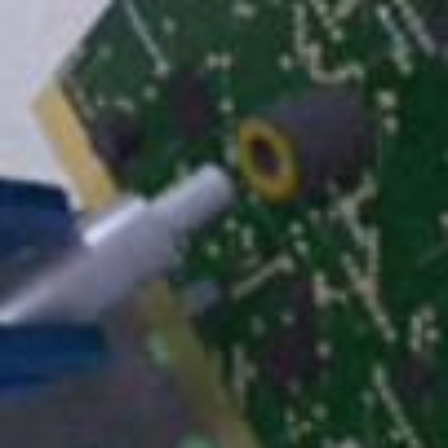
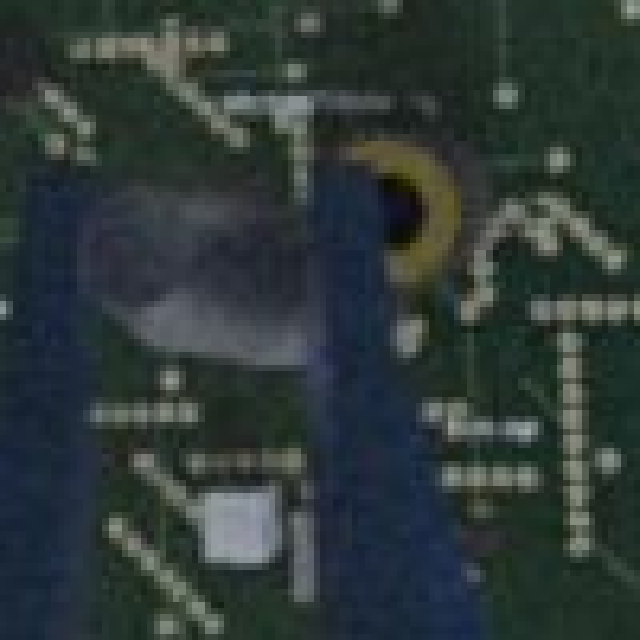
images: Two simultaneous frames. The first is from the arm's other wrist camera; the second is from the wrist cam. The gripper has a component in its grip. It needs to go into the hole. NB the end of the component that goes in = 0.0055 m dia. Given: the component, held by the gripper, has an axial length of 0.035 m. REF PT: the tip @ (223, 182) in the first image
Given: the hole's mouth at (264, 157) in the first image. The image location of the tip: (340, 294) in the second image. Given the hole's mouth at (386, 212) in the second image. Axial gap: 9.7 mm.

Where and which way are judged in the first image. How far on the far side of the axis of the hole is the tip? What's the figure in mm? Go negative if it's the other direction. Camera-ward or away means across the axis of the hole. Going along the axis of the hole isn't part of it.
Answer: -4.7

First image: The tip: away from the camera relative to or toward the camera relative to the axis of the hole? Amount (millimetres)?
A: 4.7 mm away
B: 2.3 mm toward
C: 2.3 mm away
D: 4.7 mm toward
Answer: D

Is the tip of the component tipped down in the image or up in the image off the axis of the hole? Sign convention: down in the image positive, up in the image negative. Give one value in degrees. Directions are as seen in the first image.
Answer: -9

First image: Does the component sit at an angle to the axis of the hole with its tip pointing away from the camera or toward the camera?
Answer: Toward

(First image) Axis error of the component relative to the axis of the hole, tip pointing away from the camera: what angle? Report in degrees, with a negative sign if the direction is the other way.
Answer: -10
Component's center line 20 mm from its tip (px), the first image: (85, 271)
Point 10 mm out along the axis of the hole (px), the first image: (198, 185)
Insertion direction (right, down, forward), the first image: [0.86, -0.35, 0.37]
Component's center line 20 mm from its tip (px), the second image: (232, 268)
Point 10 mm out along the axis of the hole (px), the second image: (360, 225)
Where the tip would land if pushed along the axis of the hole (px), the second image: (367, 277)
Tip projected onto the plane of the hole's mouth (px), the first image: (288, 154)
